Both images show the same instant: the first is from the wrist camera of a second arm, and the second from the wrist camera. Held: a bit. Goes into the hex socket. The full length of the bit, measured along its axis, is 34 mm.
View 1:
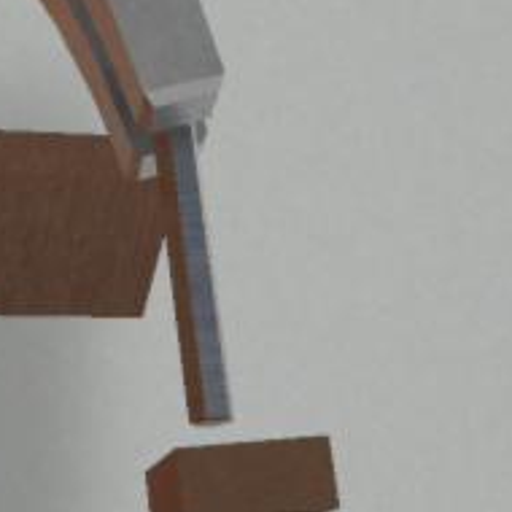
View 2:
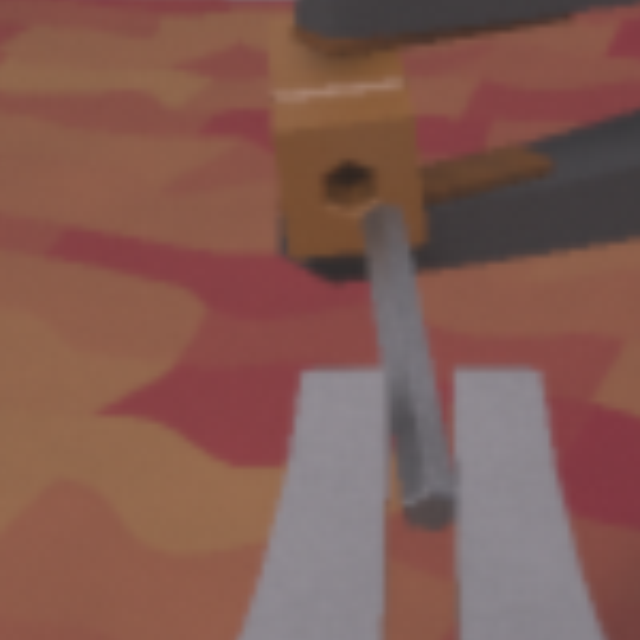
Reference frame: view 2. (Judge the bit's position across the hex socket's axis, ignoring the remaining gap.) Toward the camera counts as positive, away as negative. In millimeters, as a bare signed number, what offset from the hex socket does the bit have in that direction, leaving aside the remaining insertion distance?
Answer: -2
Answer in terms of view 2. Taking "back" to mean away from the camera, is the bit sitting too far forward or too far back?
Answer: too far back
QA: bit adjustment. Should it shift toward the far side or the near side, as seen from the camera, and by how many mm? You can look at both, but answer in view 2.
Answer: Near side, 2 mm
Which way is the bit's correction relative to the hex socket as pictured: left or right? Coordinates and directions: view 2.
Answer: Left
